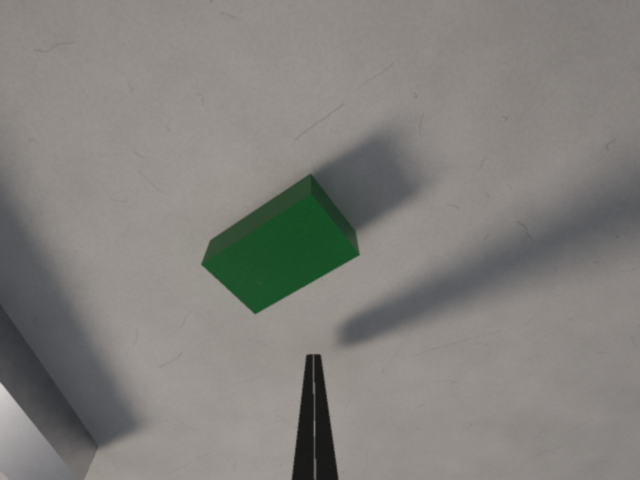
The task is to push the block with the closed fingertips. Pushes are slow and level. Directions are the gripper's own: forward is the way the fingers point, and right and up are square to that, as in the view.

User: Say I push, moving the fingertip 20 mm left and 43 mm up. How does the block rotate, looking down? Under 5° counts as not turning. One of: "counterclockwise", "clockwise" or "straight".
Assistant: clockwise

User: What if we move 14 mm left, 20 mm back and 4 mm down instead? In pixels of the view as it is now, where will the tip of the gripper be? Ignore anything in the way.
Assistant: (262, 432)
